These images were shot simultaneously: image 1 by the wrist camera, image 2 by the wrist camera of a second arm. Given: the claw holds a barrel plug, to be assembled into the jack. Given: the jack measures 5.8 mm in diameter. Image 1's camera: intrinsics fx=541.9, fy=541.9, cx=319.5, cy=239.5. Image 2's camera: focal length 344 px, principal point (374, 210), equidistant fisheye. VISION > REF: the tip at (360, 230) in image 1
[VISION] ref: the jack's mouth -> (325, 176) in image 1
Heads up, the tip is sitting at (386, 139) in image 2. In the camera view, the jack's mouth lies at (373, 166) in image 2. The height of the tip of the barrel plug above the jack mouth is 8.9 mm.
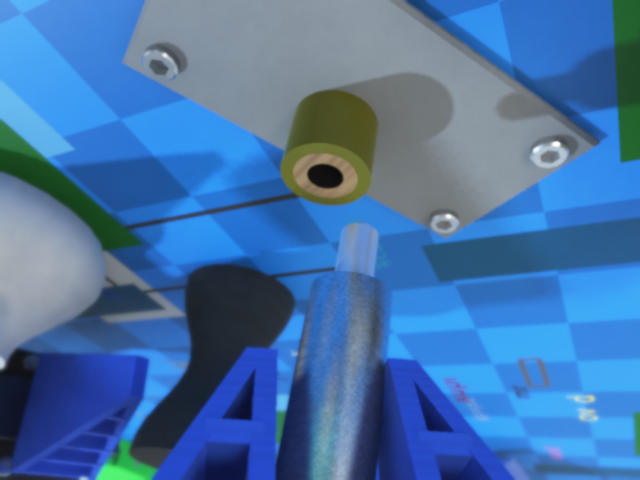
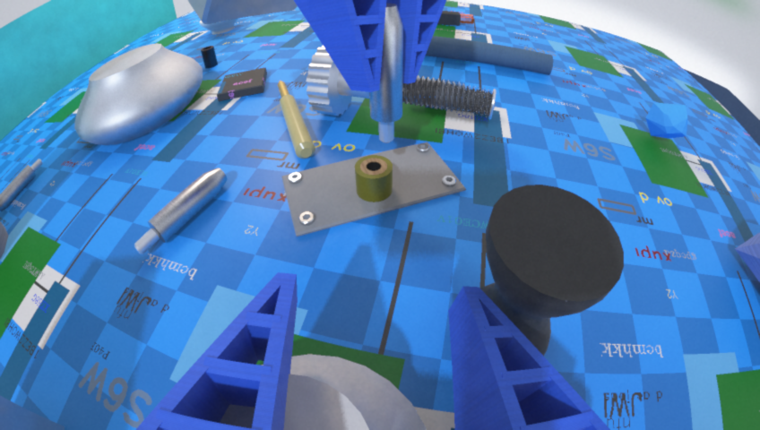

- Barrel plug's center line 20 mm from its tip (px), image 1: (342, 354)
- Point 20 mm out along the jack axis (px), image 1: (303, 284)
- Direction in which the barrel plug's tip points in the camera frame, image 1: [0.16, -0.80, 0.58]
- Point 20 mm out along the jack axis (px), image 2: (372, 120)
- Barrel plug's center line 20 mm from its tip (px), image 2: (385, 91)
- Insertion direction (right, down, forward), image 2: [0.02, 0.70, 0.72]
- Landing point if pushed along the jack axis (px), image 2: (386, 158)
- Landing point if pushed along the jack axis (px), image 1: (366, 185)

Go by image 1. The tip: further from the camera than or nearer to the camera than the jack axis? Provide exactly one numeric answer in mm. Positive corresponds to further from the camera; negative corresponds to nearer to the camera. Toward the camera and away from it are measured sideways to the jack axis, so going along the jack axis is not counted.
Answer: +0.5

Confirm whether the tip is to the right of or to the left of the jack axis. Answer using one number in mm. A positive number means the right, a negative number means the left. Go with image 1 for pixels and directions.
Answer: +6.7

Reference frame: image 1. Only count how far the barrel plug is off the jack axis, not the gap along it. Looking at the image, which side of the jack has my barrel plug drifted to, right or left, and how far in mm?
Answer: Right, 6.7 mm
